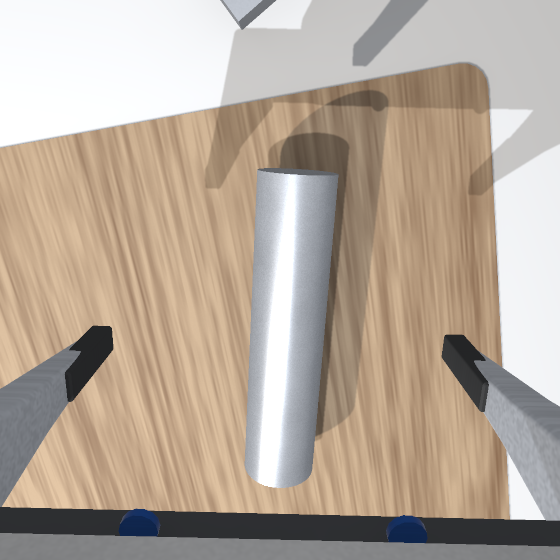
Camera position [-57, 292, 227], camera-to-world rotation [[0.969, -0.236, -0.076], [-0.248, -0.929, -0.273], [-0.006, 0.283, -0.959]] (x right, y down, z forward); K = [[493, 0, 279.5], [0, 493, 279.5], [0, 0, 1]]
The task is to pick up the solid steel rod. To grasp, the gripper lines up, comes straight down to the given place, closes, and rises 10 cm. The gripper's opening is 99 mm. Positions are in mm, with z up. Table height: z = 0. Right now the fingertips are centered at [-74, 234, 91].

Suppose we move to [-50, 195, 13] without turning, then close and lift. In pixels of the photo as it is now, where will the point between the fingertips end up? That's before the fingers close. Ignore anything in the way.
[348, 337]

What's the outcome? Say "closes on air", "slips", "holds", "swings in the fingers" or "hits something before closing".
holds
